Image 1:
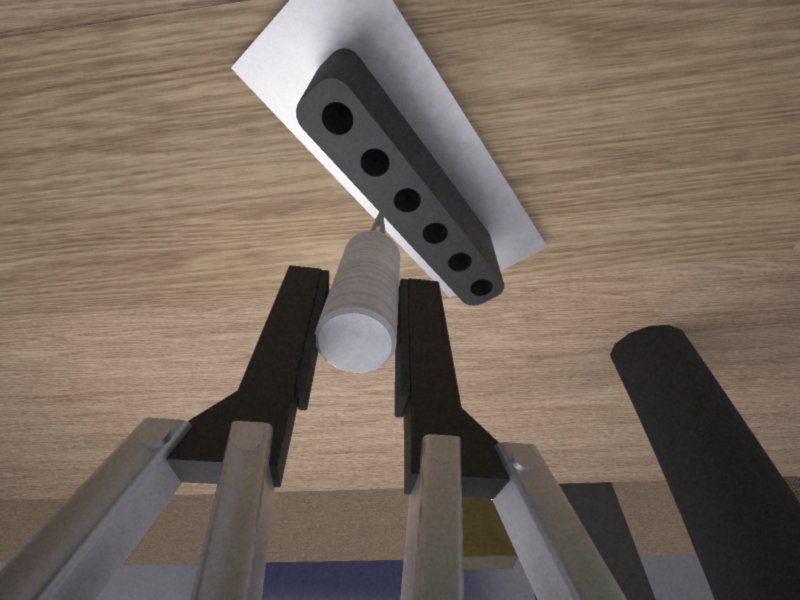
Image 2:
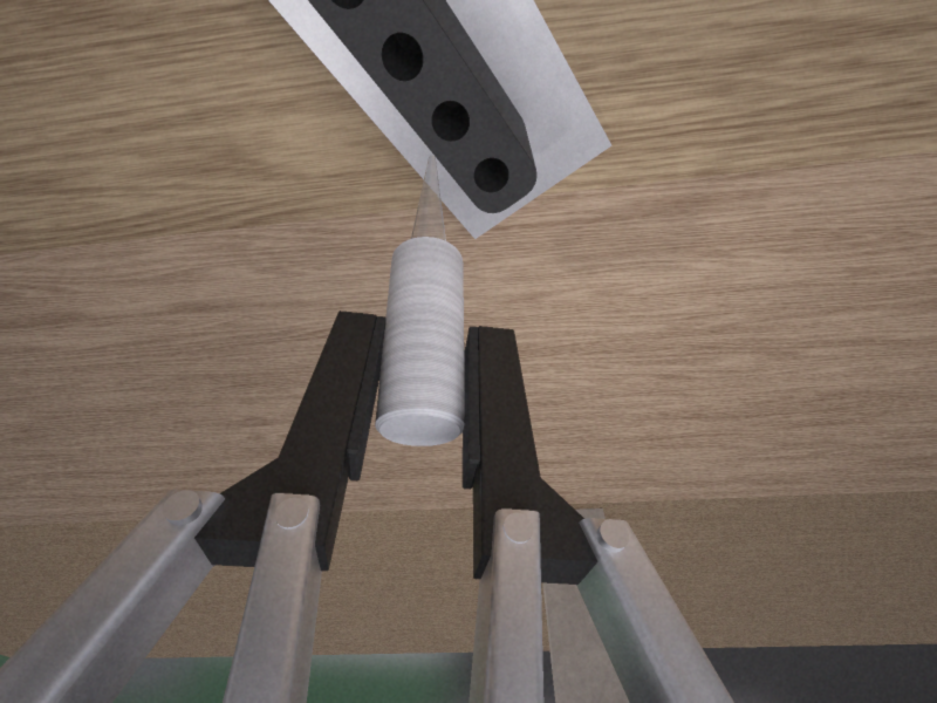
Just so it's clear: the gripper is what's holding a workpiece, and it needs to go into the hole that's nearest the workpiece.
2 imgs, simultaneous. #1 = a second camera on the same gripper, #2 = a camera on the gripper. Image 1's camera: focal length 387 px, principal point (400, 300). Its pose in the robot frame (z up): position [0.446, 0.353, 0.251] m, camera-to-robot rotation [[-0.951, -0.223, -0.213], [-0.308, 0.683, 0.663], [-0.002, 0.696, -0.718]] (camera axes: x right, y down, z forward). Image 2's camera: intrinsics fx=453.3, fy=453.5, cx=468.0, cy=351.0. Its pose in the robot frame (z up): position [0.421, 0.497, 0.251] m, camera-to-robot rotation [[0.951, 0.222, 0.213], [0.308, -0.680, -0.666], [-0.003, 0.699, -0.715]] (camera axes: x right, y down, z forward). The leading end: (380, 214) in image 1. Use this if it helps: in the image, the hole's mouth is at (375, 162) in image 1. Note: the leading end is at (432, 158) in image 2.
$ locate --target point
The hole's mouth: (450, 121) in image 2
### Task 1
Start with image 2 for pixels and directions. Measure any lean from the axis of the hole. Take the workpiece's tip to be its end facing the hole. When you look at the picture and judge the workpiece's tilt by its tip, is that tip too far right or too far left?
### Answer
The tip is too far left.
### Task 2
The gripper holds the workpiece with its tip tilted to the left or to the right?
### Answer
The tip is tilted to the left.
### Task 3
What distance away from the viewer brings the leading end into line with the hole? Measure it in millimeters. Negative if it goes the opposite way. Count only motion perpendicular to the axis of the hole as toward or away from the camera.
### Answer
+2.1
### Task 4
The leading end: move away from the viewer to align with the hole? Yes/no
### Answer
Yes
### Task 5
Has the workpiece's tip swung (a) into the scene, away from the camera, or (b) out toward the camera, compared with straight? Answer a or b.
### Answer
b
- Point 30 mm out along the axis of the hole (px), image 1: (371, 192)
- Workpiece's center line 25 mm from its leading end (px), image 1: (376, 235)
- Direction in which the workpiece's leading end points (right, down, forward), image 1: [0.02, -0.51, 0.86]
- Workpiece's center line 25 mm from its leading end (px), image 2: (429, 212)
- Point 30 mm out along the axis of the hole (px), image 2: (448, 151)
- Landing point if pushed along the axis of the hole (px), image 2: (438, 113)
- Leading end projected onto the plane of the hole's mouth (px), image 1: (384, 168)
